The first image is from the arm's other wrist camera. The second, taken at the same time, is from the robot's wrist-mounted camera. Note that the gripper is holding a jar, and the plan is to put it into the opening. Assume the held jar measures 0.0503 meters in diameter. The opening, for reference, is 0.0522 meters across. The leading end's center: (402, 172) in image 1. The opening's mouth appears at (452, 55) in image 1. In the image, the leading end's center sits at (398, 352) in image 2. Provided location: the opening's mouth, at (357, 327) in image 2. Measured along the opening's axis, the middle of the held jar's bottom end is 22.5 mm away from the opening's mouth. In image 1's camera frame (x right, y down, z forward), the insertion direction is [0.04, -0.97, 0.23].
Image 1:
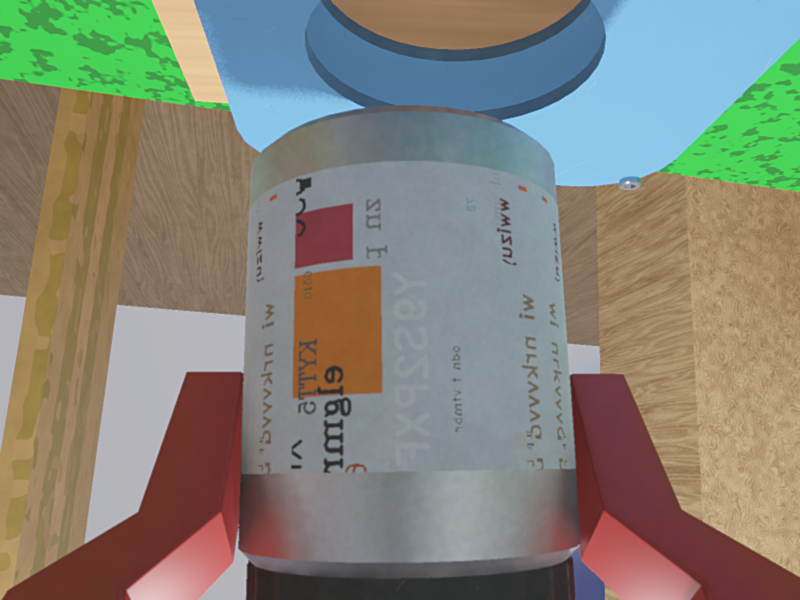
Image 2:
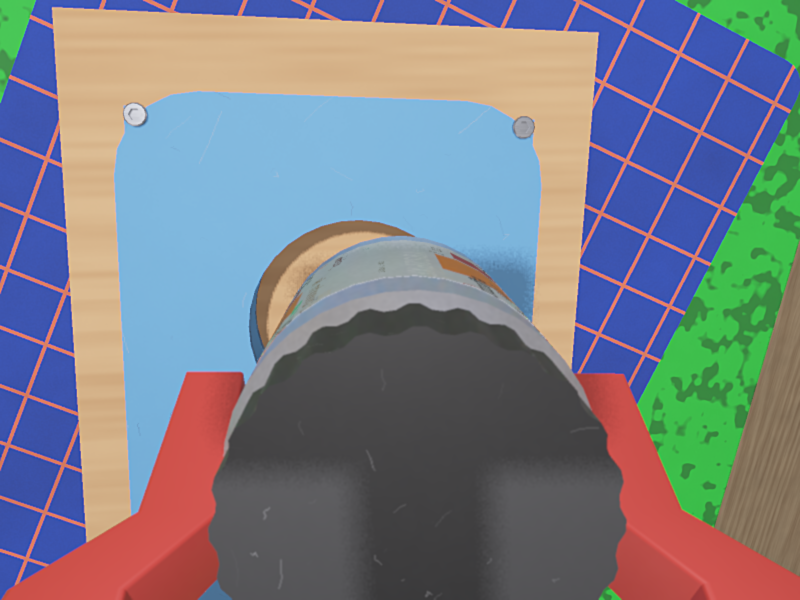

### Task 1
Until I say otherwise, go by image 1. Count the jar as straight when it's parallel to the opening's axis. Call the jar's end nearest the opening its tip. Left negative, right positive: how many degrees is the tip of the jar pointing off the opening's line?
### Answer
-3°
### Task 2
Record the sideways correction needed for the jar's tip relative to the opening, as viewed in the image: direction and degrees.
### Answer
Right, 3°
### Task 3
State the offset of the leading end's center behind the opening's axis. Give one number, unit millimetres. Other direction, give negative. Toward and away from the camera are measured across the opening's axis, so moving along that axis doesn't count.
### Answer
-0.4
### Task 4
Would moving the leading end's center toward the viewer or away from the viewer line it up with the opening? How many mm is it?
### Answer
0.4 mm away
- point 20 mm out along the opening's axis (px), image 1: (449, 160)
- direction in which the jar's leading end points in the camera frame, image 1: [-0.02, -0.97, 0.23]
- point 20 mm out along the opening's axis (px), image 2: (361, 350)
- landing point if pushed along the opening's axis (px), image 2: (390, 326)
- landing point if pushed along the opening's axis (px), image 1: (407, 53)
